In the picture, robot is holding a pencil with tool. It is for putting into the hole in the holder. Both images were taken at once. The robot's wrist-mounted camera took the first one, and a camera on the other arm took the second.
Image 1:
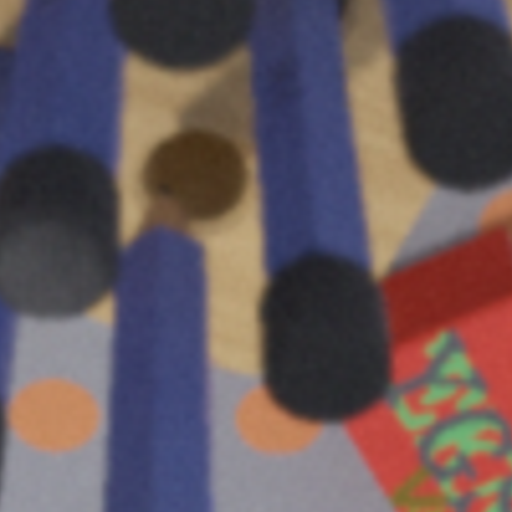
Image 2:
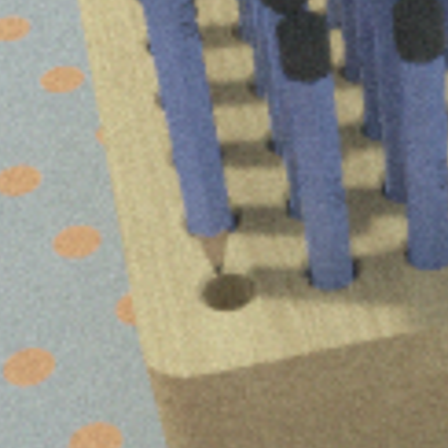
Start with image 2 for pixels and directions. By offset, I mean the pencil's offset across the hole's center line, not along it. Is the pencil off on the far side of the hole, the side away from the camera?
Yes
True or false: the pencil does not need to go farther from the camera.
True
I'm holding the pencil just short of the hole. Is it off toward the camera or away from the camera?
It's off away from the camera.
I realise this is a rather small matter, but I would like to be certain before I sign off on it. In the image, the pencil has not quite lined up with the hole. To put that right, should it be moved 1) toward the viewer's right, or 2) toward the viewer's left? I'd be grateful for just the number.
1
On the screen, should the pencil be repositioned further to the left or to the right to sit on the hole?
It should be repositioned further to the right.
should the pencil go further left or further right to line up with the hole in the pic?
further right
